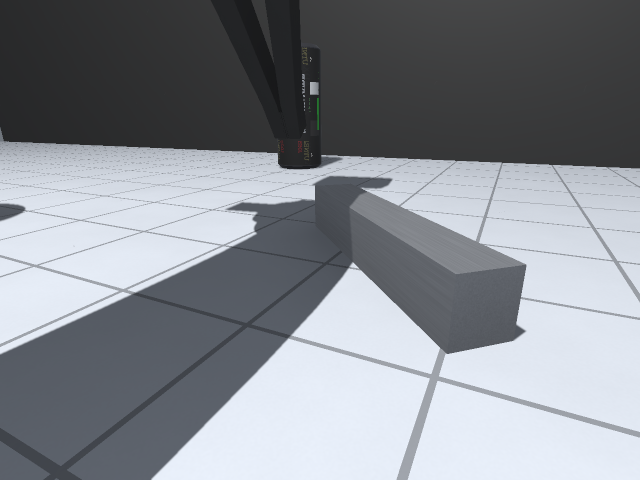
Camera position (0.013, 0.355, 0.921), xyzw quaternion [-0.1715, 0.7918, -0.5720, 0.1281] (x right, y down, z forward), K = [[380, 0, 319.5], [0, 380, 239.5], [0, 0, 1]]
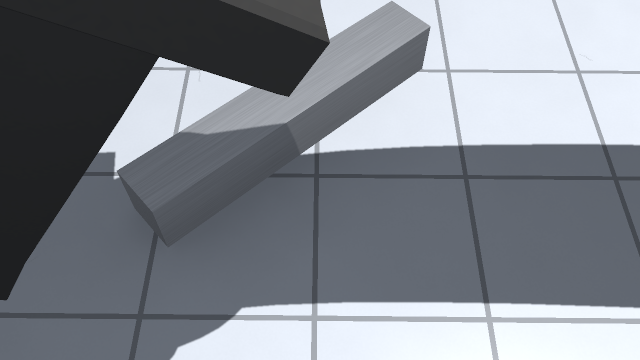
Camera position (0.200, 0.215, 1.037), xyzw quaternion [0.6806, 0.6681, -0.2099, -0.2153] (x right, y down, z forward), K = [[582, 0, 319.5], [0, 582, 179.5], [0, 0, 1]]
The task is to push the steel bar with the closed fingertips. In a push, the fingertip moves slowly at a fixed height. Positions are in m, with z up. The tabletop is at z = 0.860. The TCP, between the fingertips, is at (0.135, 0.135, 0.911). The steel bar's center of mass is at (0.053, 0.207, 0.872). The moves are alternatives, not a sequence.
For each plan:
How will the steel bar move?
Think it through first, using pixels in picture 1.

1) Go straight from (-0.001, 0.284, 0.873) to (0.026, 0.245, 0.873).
Center of mass: (381, 237)
Path: (549, 380) to (432, 278)
The line of the push goes through the center of mass.
That leaves almost no lever to turn it.
Answer: It slides along with almost no turn.

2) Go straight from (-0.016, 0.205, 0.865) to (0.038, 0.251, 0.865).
Center of mass: (381, 237)
Path: (569, 276) to (387, 303)
Looking along the push, its line passes 0.043 m left of the center of mass.
Pushing on the left turns it clockwise.
Answer: It slides, and turns clockwise by about 30° (seen from above).

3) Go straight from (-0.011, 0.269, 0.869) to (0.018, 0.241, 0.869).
Center of mass: (381, 237)
Path: (593, 366) to (462, 290)
The line of the push goes through the center of mass.
That leaves almost no lever to turn it.
Answer: It slides along with almost no turn.
